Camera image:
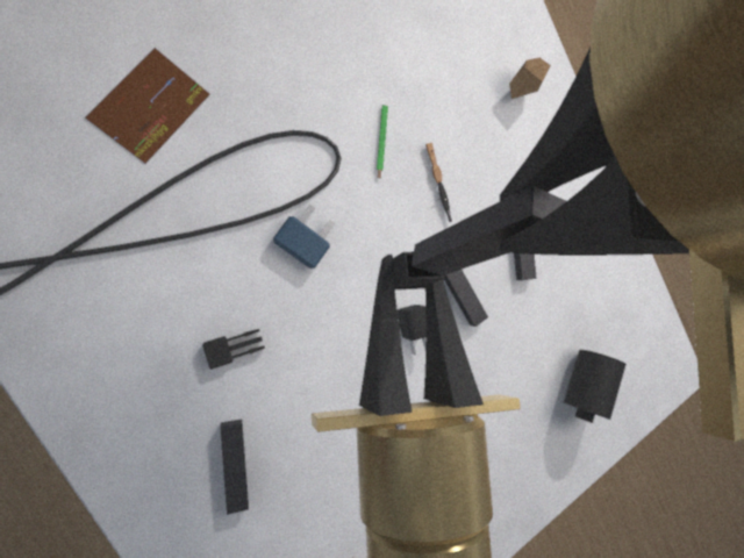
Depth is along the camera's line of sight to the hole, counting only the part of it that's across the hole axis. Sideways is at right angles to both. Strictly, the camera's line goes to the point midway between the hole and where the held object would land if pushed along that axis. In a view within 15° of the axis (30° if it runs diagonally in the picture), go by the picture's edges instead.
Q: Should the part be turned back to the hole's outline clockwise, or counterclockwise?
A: counterclockwise

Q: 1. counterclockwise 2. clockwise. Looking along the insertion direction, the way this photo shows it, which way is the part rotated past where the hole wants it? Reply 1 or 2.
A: 2

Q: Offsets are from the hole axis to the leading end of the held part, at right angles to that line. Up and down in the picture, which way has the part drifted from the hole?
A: Up

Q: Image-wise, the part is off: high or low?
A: High

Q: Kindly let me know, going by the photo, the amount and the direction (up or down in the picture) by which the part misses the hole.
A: Up, 1.3 mm

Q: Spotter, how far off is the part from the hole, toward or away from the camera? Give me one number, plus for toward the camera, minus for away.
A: +1.6 mm

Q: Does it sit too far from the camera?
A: No.

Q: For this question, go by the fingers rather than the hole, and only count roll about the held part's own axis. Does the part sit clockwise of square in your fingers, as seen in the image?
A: Yes

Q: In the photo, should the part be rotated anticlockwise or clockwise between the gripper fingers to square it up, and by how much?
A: It should be rotated 10.6° anticlockwise between the fingers.

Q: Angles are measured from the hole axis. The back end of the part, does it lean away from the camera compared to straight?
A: Yes
